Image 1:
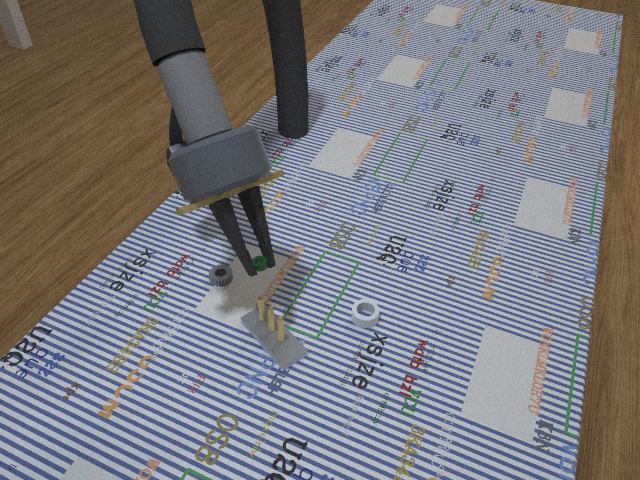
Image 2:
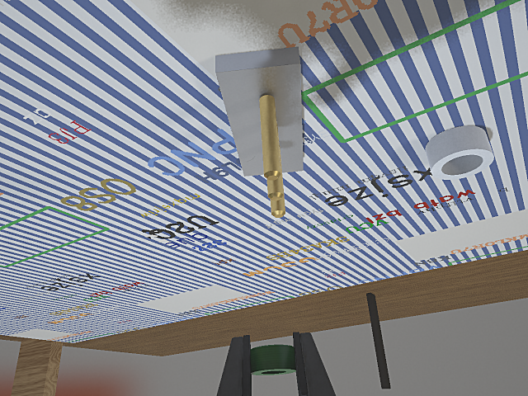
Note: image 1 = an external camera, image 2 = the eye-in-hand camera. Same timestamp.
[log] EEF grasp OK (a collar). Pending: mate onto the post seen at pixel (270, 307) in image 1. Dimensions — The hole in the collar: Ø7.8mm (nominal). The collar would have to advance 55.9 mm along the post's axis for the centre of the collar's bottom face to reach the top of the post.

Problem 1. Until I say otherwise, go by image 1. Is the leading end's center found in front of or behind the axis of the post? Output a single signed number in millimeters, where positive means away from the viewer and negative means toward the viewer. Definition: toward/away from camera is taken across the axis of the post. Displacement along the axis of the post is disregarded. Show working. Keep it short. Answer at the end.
Image 1: leading end at (259, 266), post at (270, 307)
Image 2: leading end at (272, 348), post at (275, 198)
Let g be the gap along the axis, d the offset away from image 1's camera, and s the offset to the right in image 1
s ≈ -7.2 mm
In image 1 it looks 37.9 mm out along the axis: 0.64 g + 0.77 d + 0.01 s = 37.9
In image 2 it looks 47.2 mm out along the axis: 0.89 g - 0.39 d + 0.22 s = 47.2
Solving: g = 56.0 mm, d = 2.8 mm
=> 2.8
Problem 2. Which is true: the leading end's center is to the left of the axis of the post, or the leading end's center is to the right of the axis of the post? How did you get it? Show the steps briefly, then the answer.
Leading end at (259, 266), post at (270, 307)
Gap along the axis ≈ 55.9 mm
Pushed straight on, it lands at (262, 305)
Its miss has a component of 7.3 px to the left
Scale that way ≈ 1.01 px/mm
Offset = 7.3 / 1.01 = 7.2 mm
=> Left
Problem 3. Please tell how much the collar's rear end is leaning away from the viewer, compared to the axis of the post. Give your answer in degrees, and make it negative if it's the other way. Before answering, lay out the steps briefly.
If it were straight, the collar would be seen about 44° from end-on
It's seen about 45° from end-on
Its rear end leans 45 - 44 = 1° away from the viewer, so its leading end points toward the viewer
=> 1
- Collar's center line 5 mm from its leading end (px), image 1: (259, 262)
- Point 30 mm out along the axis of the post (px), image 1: (269, 287)
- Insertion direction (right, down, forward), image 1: [-0.02, 0.72, 0.69]
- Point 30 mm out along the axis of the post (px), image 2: (281, 273)
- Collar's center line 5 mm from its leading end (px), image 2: (273, 365)
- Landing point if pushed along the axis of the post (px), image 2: (262, 192)
